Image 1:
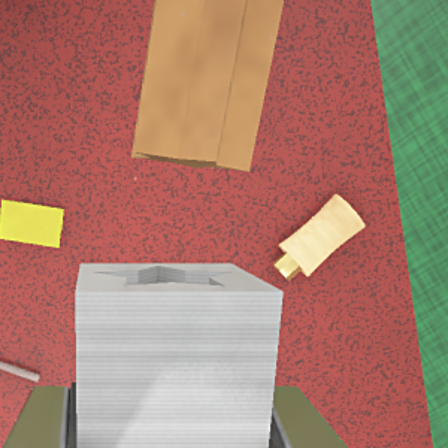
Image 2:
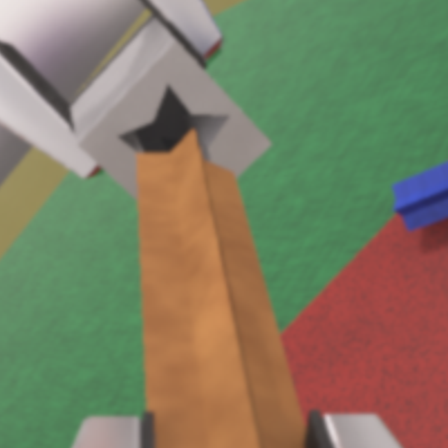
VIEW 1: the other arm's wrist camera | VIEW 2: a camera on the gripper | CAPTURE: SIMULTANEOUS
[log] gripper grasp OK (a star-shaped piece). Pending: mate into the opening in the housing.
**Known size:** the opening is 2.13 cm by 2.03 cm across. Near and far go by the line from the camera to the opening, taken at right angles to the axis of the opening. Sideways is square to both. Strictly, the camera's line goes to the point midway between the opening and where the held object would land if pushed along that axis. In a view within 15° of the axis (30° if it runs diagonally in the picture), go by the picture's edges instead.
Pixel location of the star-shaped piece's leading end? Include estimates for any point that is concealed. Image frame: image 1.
(184, 162)

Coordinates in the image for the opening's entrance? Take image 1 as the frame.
(165, 275)

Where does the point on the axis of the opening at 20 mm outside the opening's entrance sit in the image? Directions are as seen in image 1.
(171, 127)

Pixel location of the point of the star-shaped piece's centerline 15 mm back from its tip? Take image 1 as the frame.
(205, 41)

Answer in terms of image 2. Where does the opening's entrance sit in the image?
(176, 144)

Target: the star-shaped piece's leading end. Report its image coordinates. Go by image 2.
(181, 177)

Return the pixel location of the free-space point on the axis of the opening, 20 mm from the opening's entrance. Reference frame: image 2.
(194, 177)

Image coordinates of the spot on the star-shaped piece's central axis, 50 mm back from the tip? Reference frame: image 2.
(206, 342)

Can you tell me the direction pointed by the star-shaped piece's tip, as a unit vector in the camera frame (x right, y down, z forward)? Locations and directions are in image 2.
[-0.02, -0.57, 0.82]

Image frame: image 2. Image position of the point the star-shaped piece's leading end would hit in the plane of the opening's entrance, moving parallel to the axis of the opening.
(168, 152)

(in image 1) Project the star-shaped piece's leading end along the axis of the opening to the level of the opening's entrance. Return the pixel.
(179, 275)

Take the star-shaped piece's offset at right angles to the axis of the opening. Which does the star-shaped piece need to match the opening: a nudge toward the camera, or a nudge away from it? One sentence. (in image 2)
It needs a nudge toward the camera.

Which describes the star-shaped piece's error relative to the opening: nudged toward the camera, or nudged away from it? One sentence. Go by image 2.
It's nudged away from the camera.

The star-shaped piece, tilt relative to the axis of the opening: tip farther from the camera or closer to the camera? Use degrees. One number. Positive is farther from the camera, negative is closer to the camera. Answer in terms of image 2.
-2

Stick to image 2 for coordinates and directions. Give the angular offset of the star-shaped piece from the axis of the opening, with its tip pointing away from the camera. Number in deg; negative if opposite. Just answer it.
-2

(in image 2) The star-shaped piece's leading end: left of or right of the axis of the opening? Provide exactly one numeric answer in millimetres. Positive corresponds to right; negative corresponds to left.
-1.9

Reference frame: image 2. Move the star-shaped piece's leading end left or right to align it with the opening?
right

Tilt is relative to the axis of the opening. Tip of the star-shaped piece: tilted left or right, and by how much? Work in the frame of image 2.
Right by 7°

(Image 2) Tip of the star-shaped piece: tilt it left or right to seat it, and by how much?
Left by 7°

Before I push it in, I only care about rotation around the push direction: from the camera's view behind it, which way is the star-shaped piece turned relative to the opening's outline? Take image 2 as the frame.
Clockwise

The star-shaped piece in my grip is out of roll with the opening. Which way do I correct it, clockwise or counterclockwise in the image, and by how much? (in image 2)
Counterclockwise, by 20°.
